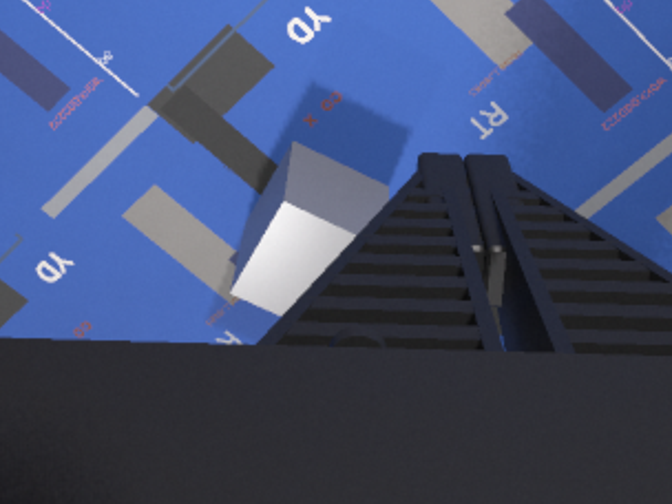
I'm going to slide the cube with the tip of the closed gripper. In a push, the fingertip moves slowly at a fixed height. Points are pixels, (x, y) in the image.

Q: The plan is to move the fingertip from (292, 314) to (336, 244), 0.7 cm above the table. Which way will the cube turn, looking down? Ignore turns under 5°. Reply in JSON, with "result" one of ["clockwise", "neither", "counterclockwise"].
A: {"result": "counterclockwise"}
